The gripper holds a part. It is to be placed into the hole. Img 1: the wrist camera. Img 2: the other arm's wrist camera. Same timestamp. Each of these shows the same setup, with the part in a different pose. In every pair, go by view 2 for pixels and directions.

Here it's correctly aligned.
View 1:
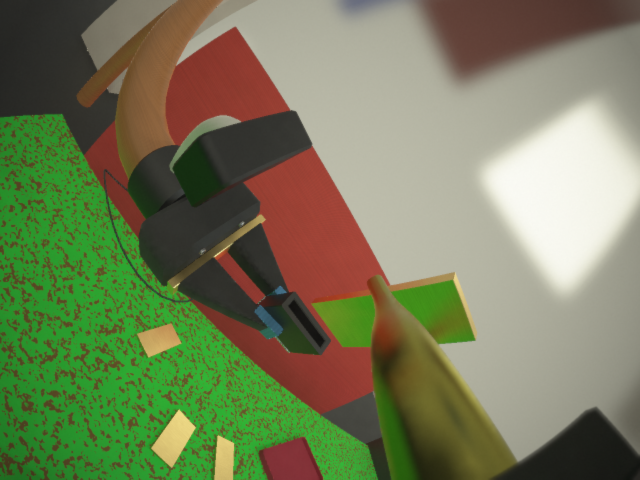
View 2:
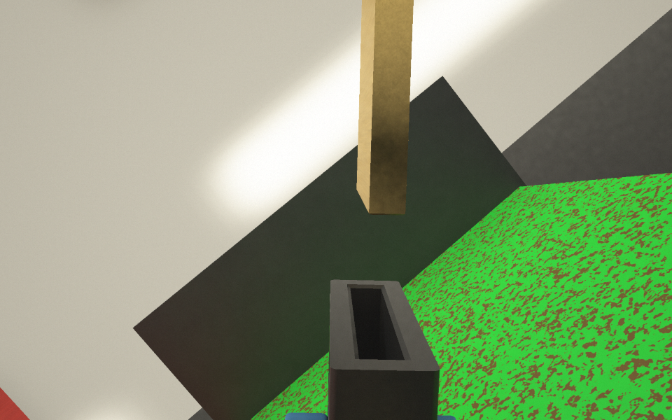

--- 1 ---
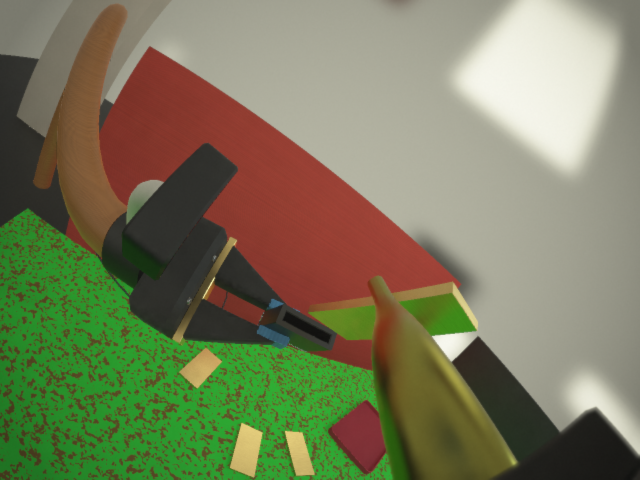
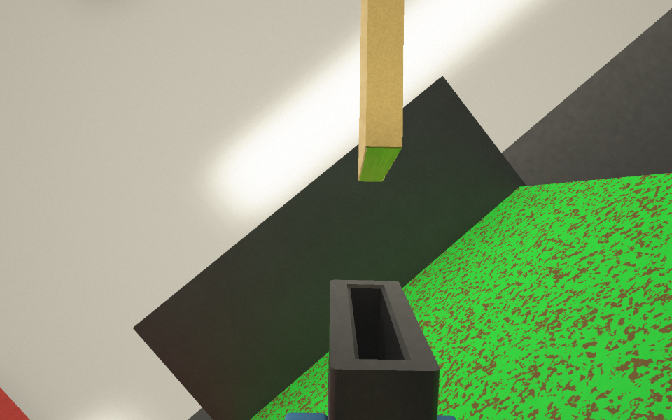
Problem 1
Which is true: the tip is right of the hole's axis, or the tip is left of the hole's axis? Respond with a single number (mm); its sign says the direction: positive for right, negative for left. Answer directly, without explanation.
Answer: -0.2
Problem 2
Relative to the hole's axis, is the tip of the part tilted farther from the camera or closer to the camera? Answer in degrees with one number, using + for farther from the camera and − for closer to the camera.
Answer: -11
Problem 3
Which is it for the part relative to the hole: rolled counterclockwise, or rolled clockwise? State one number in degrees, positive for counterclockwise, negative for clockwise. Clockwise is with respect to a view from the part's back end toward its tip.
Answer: -1
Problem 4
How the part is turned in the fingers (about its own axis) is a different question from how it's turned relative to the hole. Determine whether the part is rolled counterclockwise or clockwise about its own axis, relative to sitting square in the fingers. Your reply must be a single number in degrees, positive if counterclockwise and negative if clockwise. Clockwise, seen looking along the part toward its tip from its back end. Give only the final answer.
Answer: +18
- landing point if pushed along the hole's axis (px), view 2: [371, 314]

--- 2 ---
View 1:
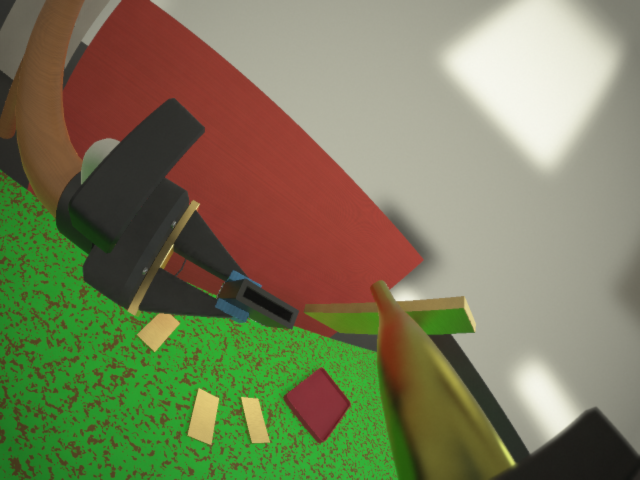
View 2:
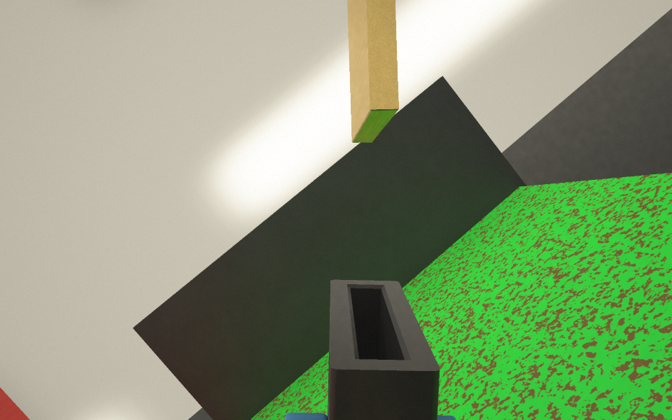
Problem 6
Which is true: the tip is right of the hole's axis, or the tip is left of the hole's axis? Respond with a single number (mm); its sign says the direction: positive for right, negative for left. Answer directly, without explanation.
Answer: -1.2
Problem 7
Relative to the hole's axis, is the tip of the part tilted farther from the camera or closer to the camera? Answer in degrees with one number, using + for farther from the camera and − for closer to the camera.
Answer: -8
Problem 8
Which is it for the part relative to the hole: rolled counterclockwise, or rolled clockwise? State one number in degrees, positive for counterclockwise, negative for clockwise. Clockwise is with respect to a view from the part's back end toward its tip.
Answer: +3
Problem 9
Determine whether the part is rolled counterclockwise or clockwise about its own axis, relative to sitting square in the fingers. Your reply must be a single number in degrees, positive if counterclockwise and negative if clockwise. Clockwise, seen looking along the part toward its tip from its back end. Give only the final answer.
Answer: +27
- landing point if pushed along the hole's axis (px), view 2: [366, 284]

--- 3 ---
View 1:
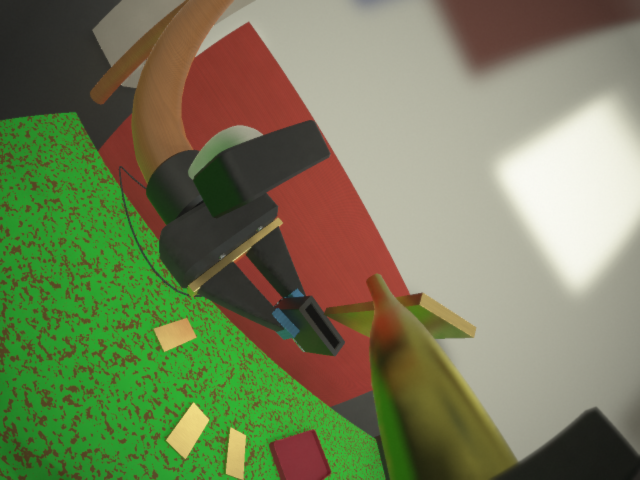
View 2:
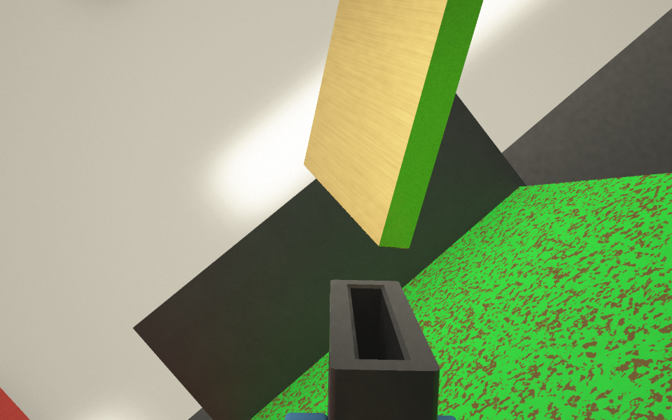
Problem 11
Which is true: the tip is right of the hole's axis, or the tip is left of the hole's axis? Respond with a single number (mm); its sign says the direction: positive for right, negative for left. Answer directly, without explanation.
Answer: -4.5
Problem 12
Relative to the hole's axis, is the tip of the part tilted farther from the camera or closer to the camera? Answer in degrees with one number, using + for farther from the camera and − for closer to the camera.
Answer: +11
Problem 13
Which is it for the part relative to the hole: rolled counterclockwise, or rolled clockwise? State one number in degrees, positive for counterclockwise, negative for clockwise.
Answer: +21
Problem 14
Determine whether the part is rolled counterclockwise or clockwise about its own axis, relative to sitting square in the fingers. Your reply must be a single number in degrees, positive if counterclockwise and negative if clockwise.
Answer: +23
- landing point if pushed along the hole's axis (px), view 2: [344, 312]

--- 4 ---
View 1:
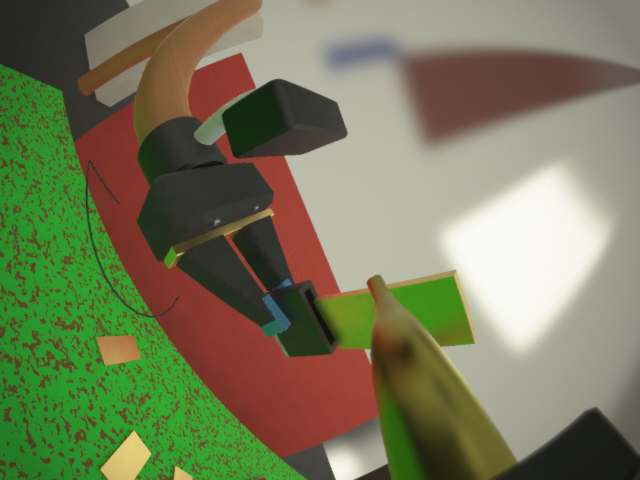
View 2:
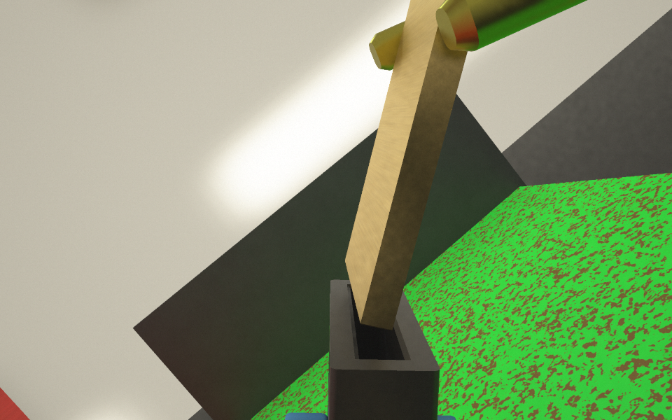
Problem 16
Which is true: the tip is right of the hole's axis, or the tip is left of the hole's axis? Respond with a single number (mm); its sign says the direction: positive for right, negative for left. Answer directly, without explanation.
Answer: -1.5
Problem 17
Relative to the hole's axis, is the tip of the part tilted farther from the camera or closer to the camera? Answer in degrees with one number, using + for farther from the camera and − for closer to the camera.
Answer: +1
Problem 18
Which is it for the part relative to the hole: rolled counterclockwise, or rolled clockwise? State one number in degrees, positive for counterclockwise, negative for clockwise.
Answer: +3
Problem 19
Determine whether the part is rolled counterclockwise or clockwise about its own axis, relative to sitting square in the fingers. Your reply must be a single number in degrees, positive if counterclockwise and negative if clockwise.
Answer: -7
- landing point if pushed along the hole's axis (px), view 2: [363, 304]
